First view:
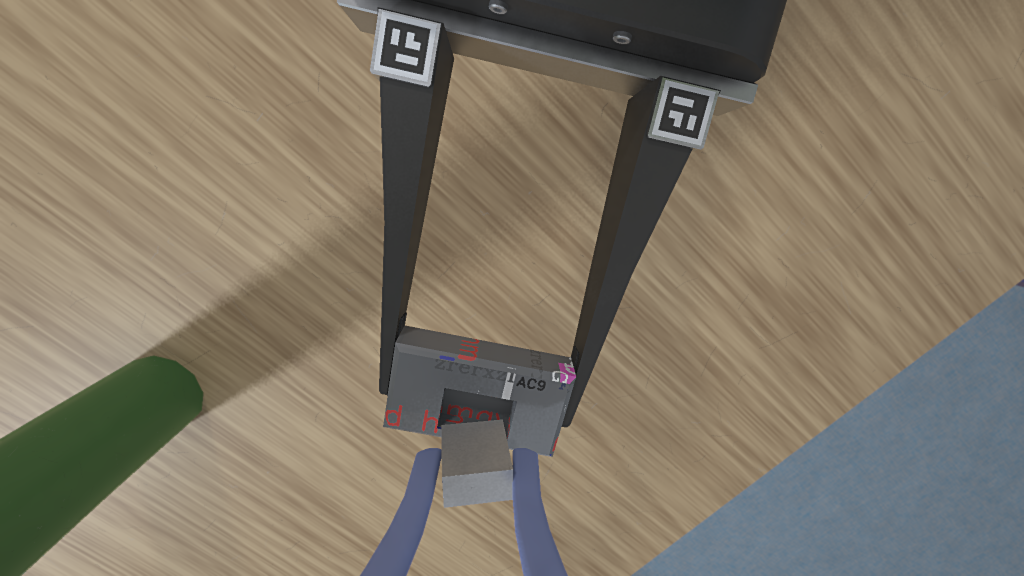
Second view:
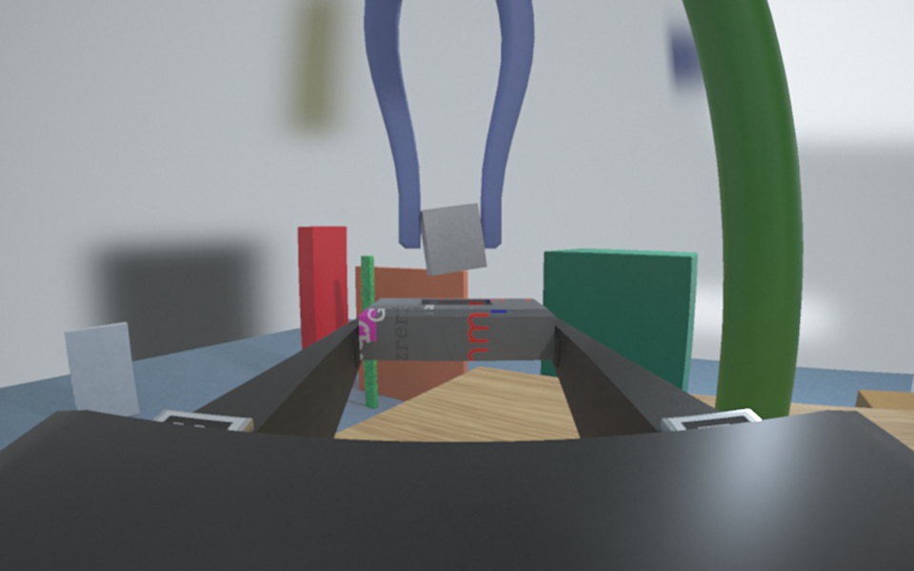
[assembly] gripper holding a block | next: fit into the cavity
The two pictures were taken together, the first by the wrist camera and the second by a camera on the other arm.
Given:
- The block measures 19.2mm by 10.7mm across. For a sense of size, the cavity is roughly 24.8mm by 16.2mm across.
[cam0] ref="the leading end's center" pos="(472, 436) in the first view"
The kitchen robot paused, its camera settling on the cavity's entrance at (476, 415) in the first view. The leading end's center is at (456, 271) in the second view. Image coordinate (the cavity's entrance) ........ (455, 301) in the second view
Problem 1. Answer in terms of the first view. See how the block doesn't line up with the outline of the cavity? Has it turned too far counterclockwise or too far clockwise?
counterclockwise
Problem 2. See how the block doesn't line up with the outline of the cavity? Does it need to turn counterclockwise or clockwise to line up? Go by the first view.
clockwise
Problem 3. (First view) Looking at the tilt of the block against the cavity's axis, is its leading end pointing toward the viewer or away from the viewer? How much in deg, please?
toward, 1°
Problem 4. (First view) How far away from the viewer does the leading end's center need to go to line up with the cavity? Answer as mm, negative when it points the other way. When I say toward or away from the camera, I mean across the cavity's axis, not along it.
-0.5
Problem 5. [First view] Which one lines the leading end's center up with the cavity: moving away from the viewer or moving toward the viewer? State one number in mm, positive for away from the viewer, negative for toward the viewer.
-0.5
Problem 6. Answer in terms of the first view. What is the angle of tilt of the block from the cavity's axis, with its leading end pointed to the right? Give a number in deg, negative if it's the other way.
-8
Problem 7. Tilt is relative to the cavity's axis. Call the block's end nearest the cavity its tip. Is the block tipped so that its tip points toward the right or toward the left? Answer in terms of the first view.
Its tip points toward the left.
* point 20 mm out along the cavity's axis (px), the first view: (471, 454)
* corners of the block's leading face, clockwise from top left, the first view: (441, 424), (502, 419), (502, 446), (443, 452)
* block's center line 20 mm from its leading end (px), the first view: (477, 483)
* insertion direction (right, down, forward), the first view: [0.00, -0.32, 0.95]
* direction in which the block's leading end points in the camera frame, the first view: [-0.15, -0.35, 0.92]
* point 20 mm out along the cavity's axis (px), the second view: (455, 244)
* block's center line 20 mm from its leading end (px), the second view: (448, 213)
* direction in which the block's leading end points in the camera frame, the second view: [0.15, 0.99, 0.08]
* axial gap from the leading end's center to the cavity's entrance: 10.7 mm
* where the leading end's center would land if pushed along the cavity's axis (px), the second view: (456, 301)
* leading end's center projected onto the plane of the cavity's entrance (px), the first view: (475, 416)
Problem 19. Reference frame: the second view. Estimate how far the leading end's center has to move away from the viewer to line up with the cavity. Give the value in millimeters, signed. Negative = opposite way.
-0.6
